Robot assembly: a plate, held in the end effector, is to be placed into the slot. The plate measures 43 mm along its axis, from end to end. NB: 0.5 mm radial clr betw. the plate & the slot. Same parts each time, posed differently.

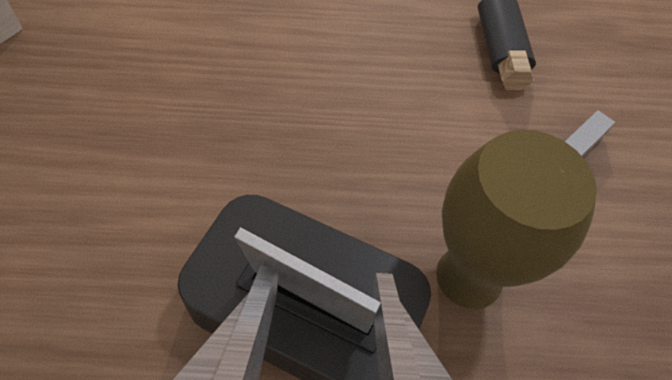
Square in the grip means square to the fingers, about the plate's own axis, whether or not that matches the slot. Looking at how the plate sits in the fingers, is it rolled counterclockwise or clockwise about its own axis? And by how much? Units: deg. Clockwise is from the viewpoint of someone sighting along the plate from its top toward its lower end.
clockwise, 25°
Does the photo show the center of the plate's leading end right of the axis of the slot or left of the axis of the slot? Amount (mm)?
right, 0.2 mm
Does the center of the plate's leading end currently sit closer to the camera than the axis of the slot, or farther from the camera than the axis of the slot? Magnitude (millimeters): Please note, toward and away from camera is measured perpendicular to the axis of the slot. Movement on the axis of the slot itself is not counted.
farther, 0.4 mm
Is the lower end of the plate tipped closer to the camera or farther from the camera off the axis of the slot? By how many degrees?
farther, 10°
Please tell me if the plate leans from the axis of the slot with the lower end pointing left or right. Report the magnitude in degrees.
right, 3°
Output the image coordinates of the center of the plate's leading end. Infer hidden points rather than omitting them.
(312, 298)
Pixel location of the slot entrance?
(311, 301)
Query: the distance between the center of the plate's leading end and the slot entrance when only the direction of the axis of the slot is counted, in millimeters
2.5 mm

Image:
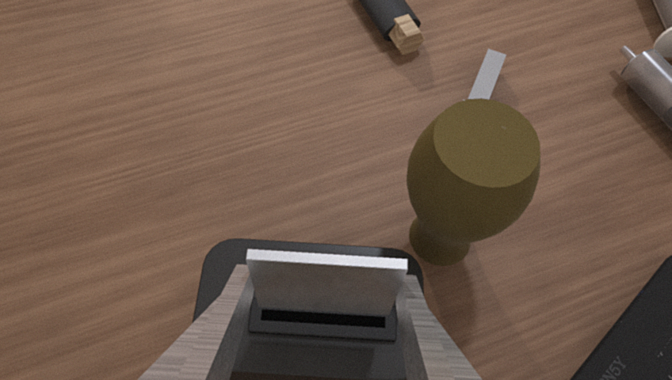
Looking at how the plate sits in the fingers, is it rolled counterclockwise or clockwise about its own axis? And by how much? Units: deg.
0°
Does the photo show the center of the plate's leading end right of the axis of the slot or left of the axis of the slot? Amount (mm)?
0.0 mm
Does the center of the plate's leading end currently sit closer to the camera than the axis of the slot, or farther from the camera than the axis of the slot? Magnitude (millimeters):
0.0 mm
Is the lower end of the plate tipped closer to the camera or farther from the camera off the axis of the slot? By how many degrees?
0°
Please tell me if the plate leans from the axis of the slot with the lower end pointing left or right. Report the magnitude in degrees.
0°
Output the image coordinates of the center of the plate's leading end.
(324, 306)
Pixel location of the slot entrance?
(323, 318)
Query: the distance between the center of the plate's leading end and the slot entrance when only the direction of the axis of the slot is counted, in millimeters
14.4 mm
